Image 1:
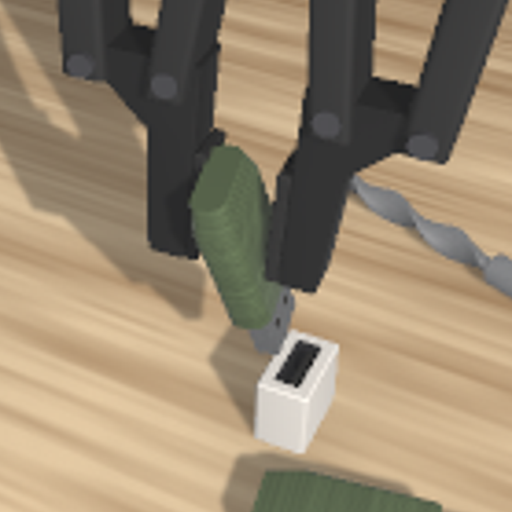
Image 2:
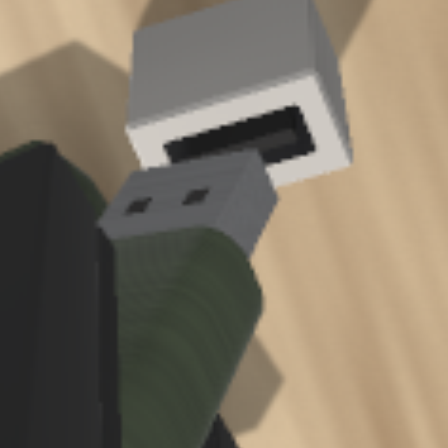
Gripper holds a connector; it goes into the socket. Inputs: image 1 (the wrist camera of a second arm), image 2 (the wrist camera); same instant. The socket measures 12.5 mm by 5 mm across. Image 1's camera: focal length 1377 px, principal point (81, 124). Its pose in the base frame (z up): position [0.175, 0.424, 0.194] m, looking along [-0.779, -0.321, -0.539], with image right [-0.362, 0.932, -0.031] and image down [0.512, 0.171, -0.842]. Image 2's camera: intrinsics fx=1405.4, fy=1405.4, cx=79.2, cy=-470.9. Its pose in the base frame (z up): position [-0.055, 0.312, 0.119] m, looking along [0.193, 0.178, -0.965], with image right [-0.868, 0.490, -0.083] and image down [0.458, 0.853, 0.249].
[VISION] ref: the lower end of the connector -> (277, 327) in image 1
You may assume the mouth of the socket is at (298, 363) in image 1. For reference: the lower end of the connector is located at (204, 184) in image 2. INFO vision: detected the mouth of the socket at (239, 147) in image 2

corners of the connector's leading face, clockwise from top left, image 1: (274, 300), (296, 303), (280, 355), (256, 353)
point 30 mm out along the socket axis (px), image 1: (307, 237)
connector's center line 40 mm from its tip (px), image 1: (221, 189)
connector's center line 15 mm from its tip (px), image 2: (131, 310)
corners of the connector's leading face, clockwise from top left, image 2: (131, 169), (257, 146), (281, 199), (153, 219)
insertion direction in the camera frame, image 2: [0.08, -0.25, 0.96]
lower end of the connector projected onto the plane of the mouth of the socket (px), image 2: (204, 114)
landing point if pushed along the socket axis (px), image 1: (275, 362)
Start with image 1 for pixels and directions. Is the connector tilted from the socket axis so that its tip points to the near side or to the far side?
far side
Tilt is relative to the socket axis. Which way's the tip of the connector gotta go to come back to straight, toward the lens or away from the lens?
Toward
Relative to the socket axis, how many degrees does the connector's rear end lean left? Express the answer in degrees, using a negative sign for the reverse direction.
+15
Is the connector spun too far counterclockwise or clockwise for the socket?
Counterclockwise
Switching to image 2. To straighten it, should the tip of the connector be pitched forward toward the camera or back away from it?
The tip should be pitched forward toward the camera.
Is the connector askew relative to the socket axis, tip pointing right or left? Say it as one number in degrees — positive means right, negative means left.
+20
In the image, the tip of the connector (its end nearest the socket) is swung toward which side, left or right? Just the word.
right
